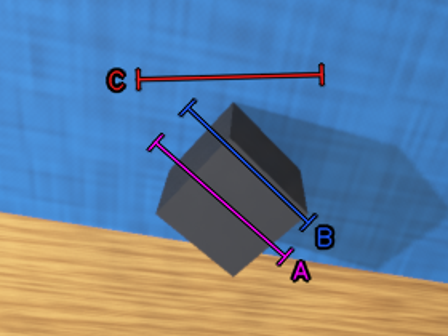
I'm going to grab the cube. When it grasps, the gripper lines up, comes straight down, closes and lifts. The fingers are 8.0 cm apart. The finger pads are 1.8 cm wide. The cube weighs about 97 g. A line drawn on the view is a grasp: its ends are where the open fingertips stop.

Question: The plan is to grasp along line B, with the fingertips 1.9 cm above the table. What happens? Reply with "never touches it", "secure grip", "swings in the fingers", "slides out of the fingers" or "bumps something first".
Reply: secure grip
